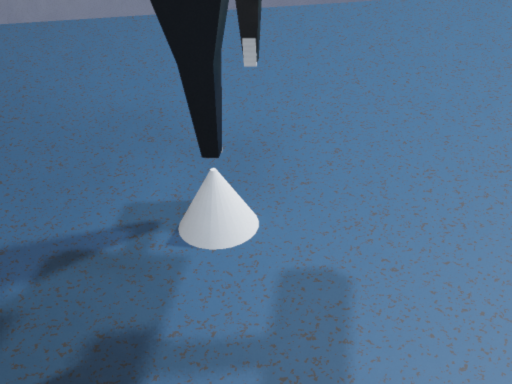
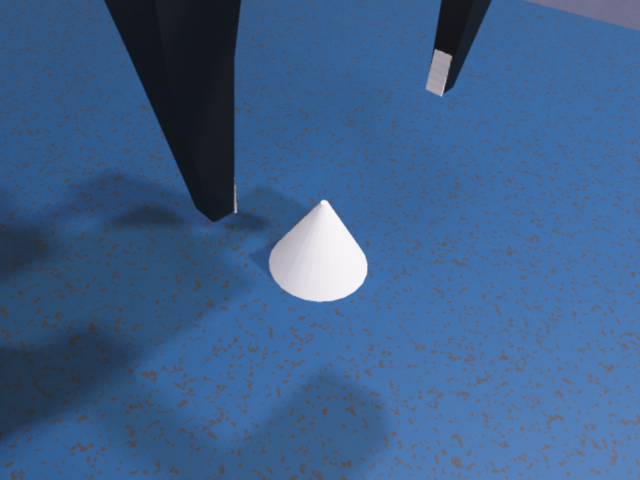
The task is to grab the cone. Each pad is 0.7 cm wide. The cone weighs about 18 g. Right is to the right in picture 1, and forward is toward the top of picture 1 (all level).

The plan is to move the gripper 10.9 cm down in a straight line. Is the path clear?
No.
